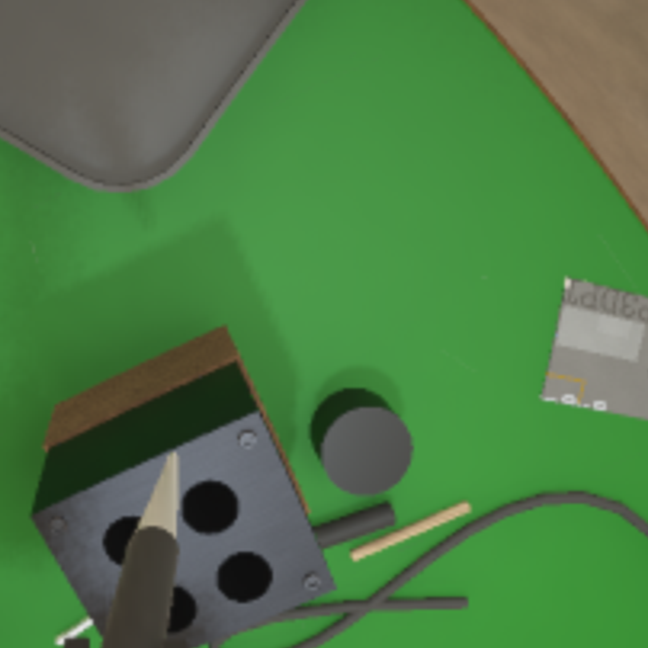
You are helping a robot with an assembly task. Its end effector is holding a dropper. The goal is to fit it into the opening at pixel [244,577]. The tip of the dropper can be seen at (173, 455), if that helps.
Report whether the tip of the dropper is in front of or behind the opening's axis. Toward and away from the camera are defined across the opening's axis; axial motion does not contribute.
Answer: in front
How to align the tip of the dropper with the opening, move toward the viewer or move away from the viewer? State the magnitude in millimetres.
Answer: away, 41 mm
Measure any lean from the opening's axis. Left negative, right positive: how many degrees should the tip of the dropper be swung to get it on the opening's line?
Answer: -6°
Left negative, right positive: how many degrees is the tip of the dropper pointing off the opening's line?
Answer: 6°
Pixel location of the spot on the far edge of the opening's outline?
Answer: (248, 602)
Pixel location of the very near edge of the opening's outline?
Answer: (240, 552)
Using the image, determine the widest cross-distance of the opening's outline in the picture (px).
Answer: 57 px
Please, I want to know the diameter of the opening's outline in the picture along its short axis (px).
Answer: 50 px
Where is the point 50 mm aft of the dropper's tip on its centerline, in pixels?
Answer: (155, 539)
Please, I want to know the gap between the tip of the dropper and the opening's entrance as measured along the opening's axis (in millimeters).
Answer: 10 mm
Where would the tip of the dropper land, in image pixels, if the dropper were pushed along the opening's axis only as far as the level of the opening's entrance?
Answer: (172, 441)
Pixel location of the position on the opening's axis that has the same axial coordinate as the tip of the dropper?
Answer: (248, 595)
